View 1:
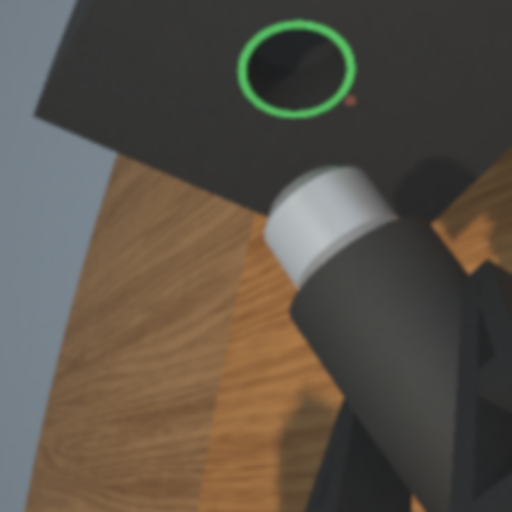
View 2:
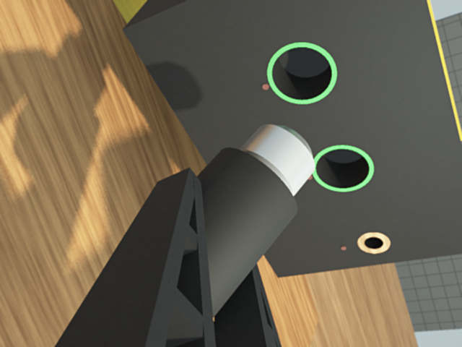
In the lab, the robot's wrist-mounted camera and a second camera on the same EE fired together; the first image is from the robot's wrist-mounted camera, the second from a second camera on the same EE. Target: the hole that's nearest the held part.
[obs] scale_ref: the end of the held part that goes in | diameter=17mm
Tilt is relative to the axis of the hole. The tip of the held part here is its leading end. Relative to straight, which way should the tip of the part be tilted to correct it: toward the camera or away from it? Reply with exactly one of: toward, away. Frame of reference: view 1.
away

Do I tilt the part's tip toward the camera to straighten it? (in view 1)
No.

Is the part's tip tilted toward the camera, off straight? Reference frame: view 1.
Yes.

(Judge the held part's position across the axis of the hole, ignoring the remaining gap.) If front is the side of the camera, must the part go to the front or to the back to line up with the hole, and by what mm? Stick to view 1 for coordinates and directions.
To the back, 0.7 mm.

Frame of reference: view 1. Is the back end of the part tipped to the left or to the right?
right

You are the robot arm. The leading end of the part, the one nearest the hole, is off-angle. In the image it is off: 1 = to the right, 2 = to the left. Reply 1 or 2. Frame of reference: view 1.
2

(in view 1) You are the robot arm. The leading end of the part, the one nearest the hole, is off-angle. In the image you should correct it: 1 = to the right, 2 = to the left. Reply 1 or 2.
1
